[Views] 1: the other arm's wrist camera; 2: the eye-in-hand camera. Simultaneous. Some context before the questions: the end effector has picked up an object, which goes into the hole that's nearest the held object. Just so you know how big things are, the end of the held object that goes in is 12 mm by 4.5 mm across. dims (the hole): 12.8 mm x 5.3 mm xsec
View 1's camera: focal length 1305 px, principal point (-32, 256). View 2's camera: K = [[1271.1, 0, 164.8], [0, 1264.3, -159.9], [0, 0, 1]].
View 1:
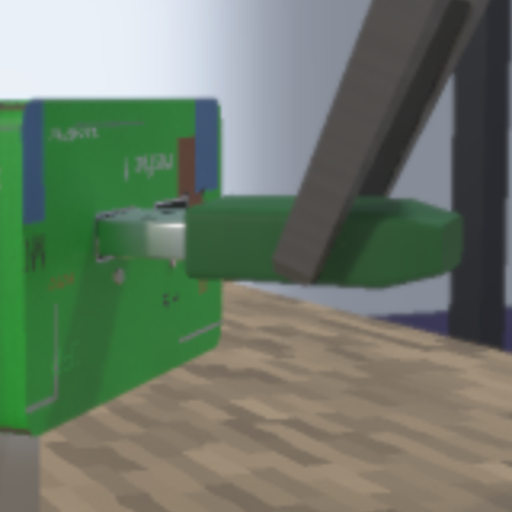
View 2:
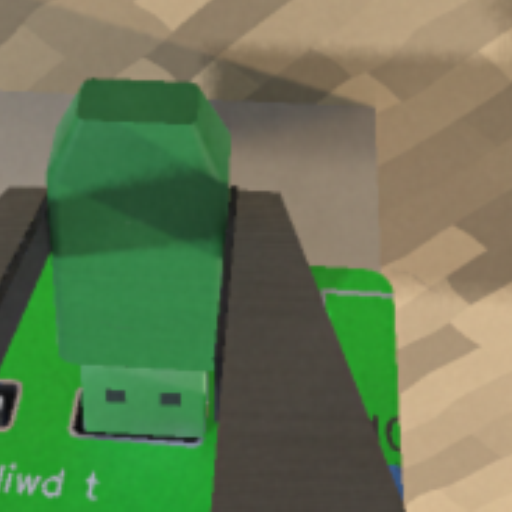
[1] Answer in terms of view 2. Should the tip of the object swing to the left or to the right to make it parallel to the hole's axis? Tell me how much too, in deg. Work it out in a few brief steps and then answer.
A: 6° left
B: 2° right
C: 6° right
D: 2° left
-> Tip at (146, 416)
30 mm back along its center line: (140, 193)
If it were straight, that would be at (128, 193)
The difference has a component of 12.4 px to the right
At about 11.25 px/mm, that's 12.4 / 11.25 = 1.1 mm
Its rear end leans asin(1.1 / 30) = 2° that way, so its tip points to the left
Answer: B
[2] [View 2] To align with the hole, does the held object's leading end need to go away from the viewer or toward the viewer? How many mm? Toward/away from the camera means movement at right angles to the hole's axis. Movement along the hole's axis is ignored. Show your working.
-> View 2: tip at (146, 416), hole at (138, 415)
View 1: tip at (117, 231), hole at (116, 233)
Let g be the gap along the axis, d the offset away from view 2's camera, and s the offset to the right in view 2
s ≈ 0.7 mm
In view 2 it looks -0.2 mm out along the axis: 0.61 g + 0.79 d = -0.2
In view 1 it looks 0.0 mm out along the axis: 0.92 g + 0.12 d - 0.37 s = 0.0
Solving: g = 0.3 mm, d = -0.5 mm
Answer: away, 0.5 mm
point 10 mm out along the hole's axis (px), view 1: (191, 235)
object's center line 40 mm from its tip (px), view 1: (447, 244)
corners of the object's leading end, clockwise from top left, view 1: (95, 220), (136, 208), (137, 242), (96, 256)
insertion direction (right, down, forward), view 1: [-0.87, -0.04, 0.49]
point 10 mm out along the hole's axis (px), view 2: (133, 347)
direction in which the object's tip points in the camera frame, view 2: [0.01, 0.88, 0.47]
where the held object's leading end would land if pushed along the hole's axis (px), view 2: (146, 419)
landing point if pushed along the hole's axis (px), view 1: (114, 231)
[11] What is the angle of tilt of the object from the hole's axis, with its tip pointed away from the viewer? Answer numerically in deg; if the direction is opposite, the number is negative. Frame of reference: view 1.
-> +2
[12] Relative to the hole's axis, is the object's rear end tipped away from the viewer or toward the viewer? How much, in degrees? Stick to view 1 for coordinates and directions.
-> toward, 2°
